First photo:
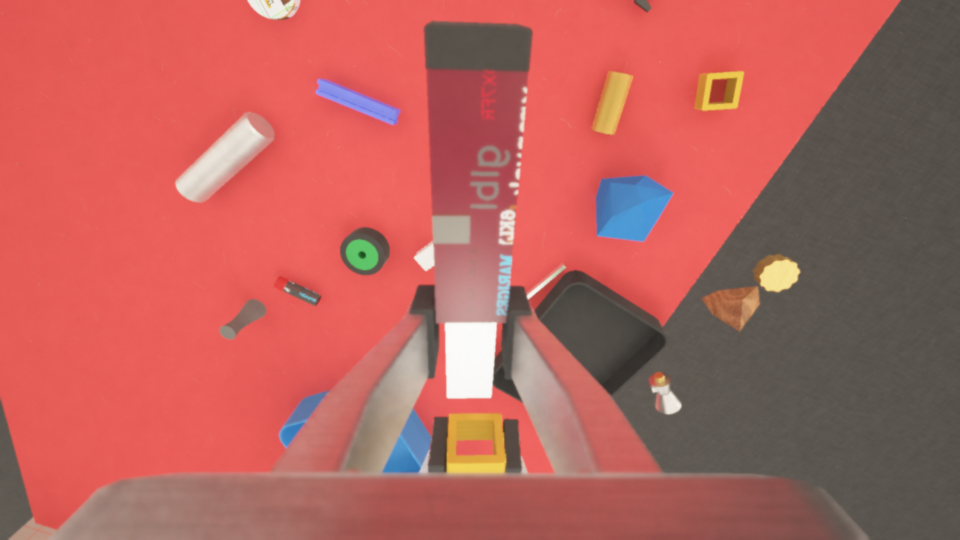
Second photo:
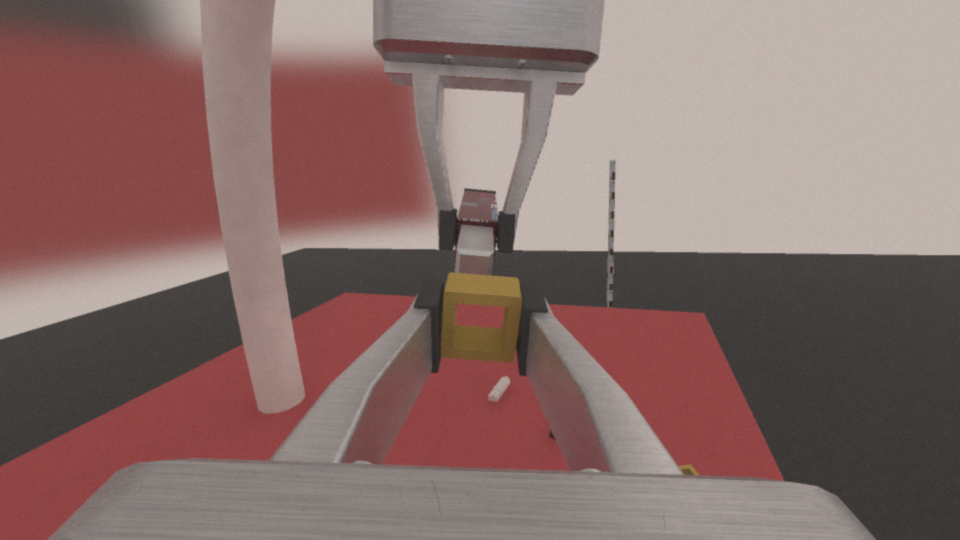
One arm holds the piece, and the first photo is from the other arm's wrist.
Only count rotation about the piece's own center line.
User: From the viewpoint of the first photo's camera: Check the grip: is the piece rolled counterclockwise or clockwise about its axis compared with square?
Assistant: Counterclockwise
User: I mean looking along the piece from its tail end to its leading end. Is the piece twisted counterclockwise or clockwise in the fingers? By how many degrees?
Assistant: 3 deg clockwise
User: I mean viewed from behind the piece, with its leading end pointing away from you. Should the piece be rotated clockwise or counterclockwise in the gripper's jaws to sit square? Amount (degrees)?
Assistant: 3 deg counterclockwise
